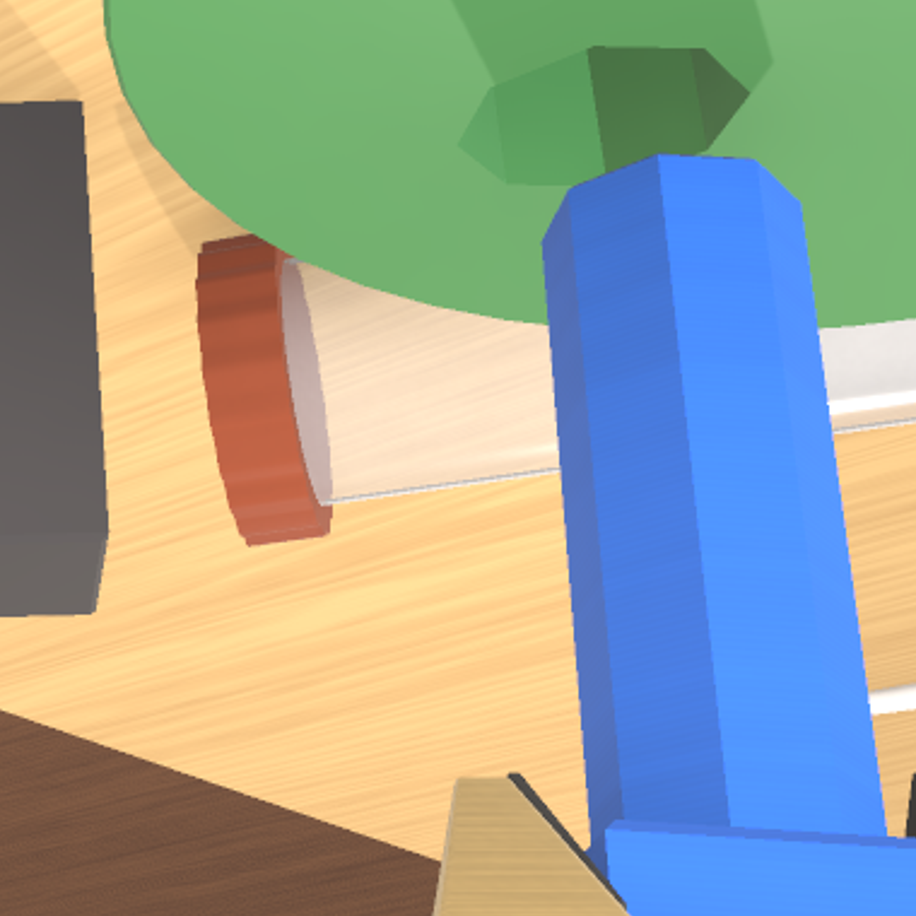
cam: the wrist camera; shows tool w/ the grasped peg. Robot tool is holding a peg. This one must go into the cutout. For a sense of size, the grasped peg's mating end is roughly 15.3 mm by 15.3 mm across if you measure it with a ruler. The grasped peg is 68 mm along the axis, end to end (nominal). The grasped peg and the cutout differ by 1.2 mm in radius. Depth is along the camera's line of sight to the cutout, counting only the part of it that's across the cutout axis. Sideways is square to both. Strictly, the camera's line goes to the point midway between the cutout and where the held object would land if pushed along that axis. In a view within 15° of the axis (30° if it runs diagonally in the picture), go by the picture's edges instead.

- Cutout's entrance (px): (601, 119)
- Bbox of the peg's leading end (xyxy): [553, 153, 785, 273]
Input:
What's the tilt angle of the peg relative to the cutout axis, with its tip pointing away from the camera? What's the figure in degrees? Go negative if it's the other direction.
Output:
4.9
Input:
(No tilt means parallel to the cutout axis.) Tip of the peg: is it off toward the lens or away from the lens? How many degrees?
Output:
Away from the lens, 4.9°
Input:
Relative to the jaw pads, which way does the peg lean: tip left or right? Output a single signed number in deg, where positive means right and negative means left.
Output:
3.8
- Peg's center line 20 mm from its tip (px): (696, 480)
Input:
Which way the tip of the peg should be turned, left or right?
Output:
It should be turned to the left.
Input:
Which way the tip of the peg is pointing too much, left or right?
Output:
It points too much to the right.
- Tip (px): (668, 216)
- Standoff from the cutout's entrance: 6 mm
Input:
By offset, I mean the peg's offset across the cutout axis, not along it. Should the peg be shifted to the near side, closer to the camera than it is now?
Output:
Yes
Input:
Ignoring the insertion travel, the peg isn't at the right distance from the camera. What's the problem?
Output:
It's too far from the camera.
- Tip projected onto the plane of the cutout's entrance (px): (654, 134)
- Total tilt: 5.5°
